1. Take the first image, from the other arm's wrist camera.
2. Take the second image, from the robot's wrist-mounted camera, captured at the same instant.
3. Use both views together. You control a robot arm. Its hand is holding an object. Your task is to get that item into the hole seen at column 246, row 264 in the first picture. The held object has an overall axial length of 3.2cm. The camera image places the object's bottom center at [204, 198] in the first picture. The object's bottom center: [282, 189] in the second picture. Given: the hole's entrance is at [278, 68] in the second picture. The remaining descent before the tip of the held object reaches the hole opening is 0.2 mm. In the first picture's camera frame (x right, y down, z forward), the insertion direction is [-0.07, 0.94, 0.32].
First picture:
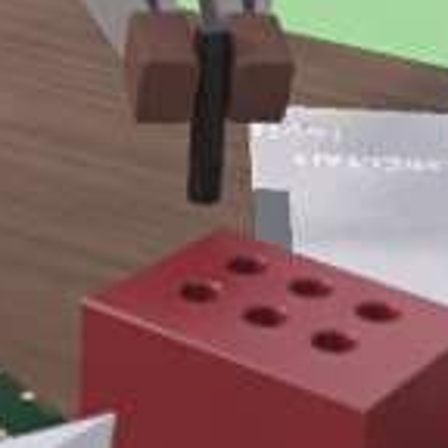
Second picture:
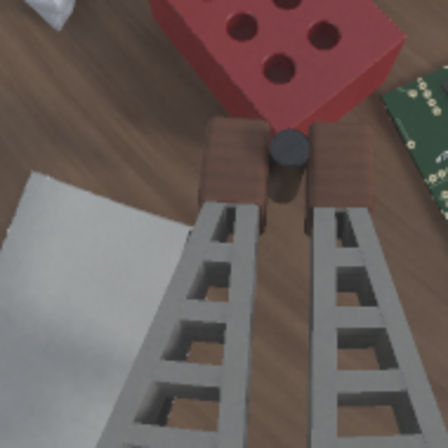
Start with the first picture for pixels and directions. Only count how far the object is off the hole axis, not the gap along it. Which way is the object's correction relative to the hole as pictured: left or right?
Right
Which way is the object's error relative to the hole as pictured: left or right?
Left
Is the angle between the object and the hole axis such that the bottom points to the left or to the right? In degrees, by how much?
0.0°
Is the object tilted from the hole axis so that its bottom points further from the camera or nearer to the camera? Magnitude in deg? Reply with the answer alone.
Further, 0.4°
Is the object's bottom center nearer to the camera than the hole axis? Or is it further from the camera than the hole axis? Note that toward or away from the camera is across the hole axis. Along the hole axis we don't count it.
Further
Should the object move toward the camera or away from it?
toward
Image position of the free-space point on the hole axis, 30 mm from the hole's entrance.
[257, 90]
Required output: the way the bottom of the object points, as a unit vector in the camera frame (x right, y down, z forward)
[-0.07, 0.94, 0.33]
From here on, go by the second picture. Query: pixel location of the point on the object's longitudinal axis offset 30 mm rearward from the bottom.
[290, 150]
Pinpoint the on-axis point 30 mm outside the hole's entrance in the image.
[284, 2]
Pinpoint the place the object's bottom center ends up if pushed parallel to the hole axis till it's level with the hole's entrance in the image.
[282, 189]
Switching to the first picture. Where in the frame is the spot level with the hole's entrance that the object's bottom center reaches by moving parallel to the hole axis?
[204, 199]
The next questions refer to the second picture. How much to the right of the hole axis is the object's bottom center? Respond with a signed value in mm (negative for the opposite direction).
+3.7
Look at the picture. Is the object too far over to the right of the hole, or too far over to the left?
right
